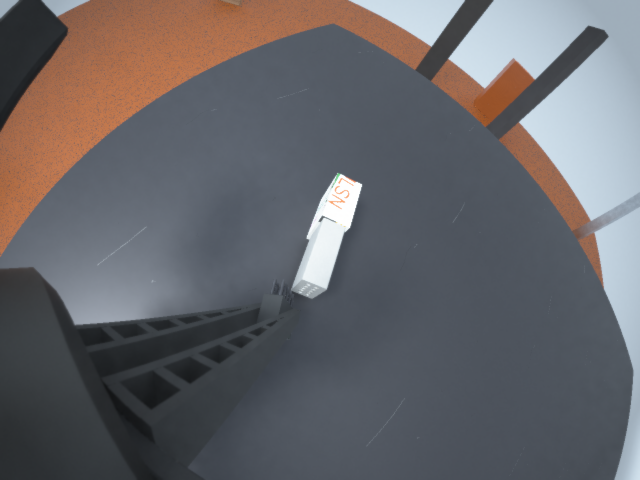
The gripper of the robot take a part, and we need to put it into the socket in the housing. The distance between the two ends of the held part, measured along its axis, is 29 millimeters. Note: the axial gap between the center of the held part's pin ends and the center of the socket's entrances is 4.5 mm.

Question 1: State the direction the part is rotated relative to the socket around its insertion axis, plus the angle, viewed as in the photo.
counterclockwise, 30.1°
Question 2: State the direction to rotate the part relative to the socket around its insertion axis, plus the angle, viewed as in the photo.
clockwise, 30.1°
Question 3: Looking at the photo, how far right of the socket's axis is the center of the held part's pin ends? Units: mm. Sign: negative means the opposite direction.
-13.5
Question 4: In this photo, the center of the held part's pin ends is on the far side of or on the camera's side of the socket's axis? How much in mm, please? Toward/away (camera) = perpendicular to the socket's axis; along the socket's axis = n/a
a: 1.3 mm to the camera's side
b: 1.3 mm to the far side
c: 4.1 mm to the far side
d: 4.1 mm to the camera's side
d
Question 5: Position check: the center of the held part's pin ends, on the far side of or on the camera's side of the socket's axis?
Camera's side
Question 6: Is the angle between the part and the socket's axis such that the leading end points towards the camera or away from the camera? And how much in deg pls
Away, 5.3°
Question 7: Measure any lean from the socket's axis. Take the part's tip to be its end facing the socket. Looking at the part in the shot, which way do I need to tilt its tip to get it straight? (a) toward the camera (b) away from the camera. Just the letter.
a
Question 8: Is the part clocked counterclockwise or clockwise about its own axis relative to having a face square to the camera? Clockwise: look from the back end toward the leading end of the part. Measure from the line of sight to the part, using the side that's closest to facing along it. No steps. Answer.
Counterclockwise
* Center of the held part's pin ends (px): (284, 287)
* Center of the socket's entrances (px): (307, 289)
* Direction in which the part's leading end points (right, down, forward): [0.16, -0.83, 0.53]
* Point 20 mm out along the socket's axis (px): (297, 320)
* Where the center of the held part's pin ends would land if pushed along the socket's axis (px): (287, 280)
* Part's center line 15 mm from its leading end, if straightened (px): (276, 310)
